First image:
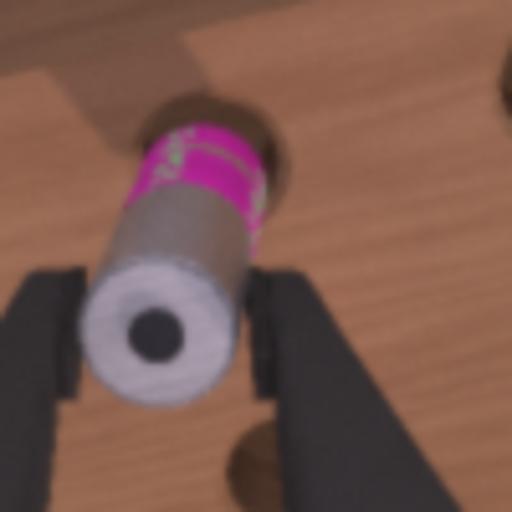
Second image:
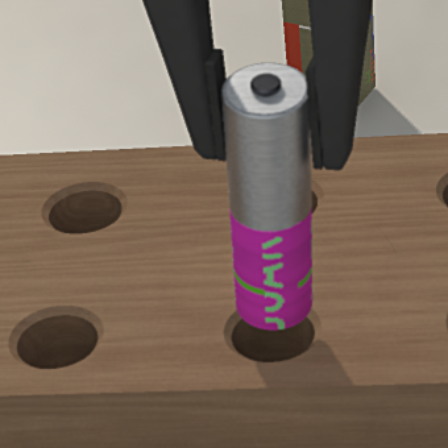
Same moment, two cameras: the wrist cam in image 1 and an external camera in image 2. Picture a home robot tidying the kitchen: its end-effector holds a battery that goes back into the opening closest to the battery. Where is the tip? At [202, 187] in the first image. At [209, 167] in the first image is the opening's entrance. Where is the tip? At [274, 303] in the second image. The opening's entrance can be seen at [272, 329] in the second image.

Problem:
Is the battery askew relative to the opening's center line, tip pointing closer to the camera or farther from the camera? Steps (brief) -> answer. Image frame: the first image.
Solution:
Tip at [202, 187]
50 mm back along its center line: [157, 333]
If it were straight, that would be at [201, 384]
The difference has a component of 49.0 px closer to the camera
At about 10.29 px/mm, that's 49.0 / 10.29 = 4.8 mm
Its tail end leans asin(4.8 / 50) = 6° that way, so its tip points farther from the camera
=> Farther

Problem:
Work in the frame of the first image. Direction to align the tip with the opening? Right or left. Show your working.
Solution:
Tip at [202, 187], opening at [209, 167]
Gap along the axis ≈ 6.6 mm
Pushed straight in, it lands at [202, 167]
Its miss has a component of 7.5 px left
Scale that way ≈ 8.75 px/mm
Offset = 7.5 / 8.75 = 0.9 mm
=> Right

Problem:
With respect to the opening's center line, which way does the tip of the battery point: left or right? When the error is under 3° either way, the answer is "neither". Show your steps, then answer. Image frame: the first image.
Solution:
Tip at [202, 187]
50 mm back along its center line: [157, 333]
If it were straight, that would be at [201, 384]
The difference has a component of 44.1 px left
At about 11.38 px/mm, that's 44.1 / 11.38 = 3.9 mm
Its tail end leans asin(3.9 / 50) = 4° that way, so its tip points right
=> Right
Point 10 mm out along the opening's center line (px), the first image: [209, 198]
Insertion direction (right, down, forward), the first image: [0.05, -0.40, 0.91]
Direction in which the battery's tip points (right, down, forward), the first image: [0.13, -0.31, 0.94]
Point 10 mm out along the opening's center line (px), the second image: [268, 288]
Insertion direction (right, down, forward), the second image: [0.11, 0.74, 0.66]
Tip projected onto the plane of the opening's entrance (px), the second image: [276, 329]
